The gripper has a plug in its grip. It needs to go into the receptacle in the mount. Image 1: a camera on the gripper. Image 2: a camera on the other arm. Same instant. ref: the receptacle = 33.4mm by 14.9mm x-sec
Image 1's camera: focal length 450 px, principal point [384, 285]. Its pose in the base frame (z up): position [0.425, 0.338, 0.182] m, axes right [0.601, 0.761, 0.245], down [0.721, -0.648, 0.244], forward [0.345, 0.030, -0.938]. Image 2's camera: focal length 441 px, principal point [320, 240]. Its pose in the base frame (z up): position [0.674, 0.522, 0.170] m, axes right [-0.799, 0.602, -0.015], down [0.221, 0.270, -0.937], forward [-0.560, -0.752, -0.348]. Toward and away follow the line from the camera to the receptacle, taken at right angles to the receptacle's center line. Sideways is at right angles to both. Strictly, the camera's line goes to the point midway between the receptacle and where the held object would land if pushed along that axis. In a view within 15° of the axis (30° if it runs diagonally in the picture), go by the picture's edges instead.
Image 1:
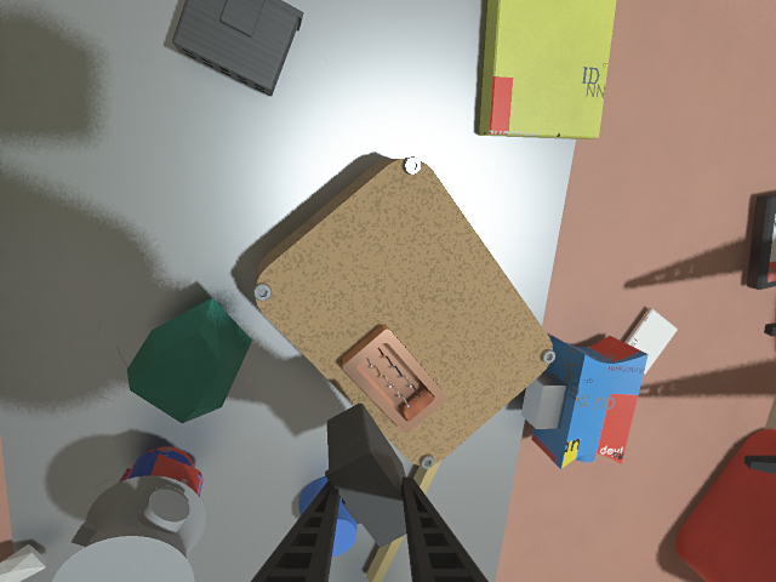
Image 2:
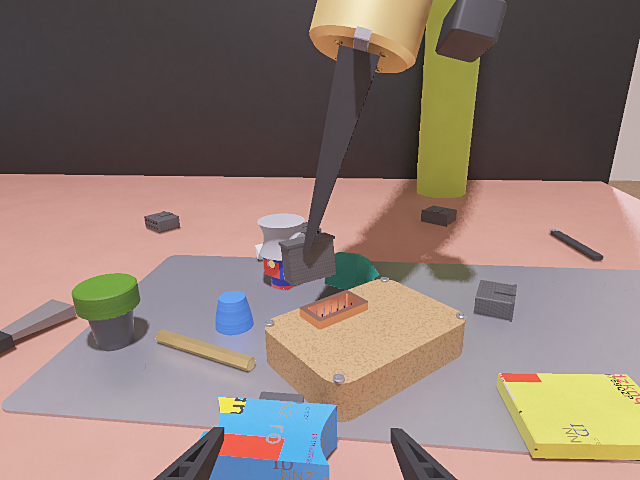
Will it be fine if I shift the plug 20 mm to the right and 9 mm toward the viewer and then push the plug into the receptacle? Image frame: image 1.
No. Tilt the plug's back end 7° to the right and 2° toward the viewer, pivoting on its leading end. Roll it 10° anticlockwise, as seen from its back end. Then make that move, and push it straight in.
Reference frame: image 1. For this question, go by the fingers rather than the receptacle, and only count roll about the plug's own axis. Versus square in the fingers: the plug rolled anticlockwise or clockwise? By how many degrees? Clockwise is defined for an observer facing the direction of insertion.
anticlockwise, 29°
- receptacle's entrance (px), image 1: [397, 383]
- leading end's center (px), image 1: [365, 443]
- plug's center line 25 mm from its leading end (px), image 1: [374, 497]
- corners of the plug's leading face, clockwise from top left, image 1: [325, 420], [361, 401], [403, 465], [369, 483]
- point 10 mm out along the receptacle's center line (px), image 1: [404, 395]
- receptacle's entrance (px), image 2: [334, 304]
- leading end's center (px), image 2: [310, 277]
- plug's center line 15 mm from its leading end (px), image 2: [308, 256]
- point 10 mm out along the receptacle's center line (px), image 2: [334, 290]
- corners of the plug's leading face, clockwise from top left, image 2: [284, 280], [327, 269], [337, 274], [292, 286]
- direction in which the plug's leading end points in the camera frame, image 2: [0.09, 0.96, 0.25]
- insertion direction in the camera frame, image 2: [0.01, 0.94, 0.35]
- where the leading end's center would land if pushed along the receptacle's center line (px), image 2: [311, 293]
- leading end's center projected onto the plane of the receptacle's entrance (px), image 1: [359, 425]
